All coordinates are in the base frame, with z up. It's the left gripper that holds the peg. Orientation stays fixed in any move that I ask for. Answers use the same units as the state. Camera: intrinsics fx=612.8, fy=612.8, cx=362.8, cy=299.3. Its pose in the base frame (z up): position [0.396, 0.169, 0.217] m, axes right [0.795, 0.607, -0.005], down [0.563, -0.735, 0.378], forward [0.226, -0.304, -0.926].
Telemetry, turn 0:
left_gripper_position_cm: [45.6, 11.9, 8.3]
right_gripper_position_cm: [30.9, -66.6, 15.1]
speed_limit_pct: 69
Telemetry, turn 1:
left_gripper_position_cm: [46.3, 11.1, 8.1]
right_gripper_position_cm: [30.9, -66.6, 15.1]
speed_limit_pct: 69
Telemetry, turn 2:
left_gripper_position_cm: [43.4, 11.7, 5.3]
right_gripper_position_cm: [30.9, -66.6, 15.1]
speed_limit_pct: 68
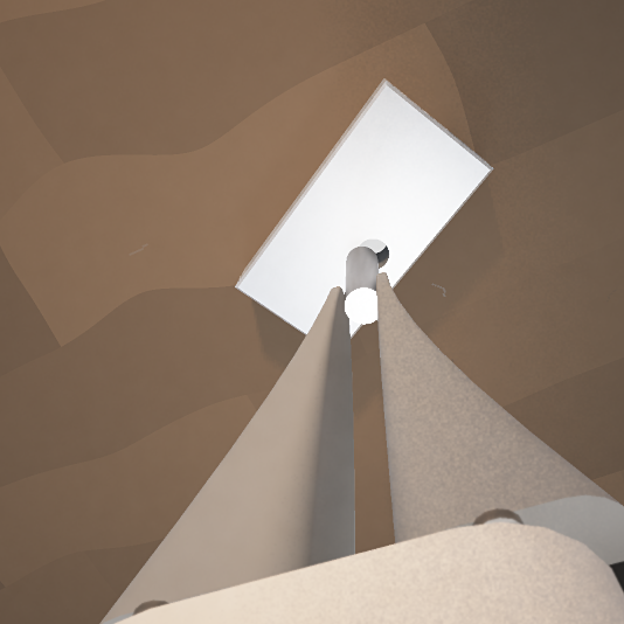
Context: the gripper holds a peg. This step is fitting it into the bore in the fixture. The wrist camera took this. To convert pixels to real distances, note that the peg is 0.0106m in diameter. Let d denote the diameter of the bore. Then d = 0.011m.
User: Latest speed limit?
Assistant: 68%

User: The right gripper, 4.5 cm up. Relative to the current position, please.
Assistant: [0.0, 0.0, 4.5]

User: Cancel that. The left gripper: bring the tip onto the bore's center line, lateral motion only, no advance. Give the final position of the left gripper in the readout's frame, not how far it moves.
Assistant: [43.6, 12.1, 5.3]
